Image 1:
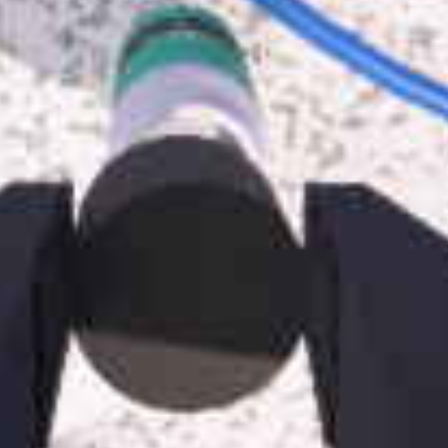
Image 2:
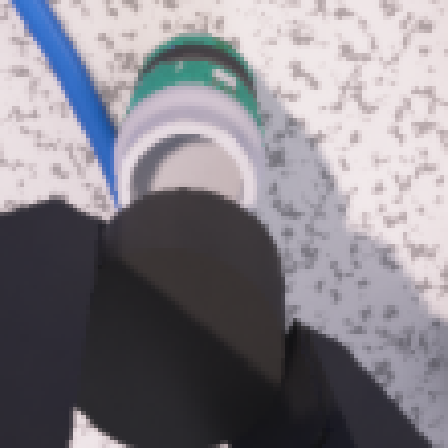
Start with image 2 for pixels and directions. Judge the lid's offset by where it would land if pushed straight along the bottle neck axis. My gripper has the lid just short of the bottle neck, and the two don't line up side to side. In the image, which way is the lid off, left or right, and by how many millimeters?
Right, 1.0 mm

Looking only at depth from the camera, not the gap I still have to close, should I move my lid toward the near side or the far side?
Toward the near side.

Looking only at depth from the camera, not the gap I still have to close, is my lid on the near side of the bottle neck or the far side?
It's on the far side.

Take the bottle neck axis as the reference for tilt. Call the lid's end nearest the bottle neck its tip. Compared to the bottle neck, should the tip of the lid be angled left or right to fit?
Left.
